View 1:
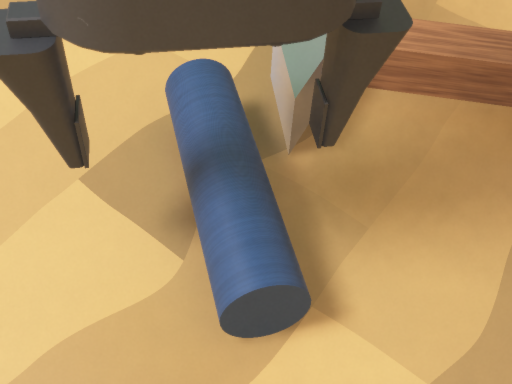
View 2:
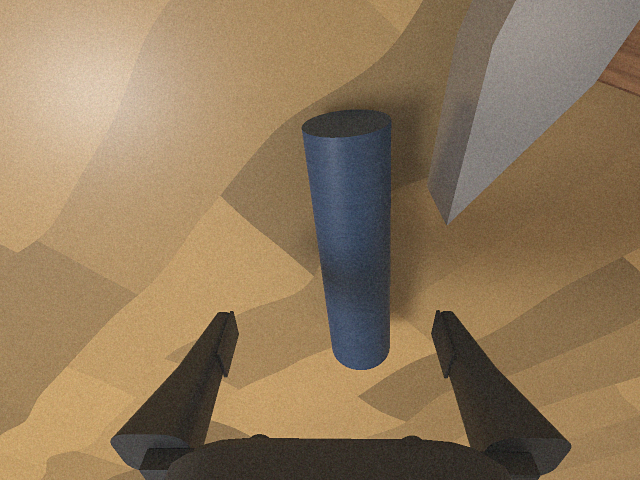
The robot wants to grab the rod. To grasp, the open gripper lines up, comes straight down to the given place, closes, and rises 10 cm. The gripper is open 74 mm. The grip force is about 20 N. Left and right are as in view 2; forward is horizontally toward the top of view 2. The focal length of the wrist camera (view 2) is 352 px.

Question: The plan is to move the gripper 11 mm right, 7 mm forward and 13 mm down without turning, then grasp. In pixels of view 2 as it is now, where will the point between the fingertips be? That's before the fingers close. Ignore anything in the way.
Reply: (360, 285)

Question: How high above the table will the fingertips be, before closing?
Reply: 30 mm

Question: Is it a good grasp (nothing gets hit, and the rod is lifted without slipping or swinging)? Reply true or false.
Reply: false

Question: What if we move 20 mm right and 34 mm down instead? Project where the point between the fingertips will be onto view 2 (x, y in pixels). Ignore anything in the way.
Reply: (378, 266)

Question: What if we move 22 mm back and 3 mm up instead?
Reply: (332, 364)

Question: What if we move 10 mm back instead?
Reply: (333, 339)

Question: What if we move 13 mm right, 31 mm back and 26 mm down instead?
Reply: (358, 325)
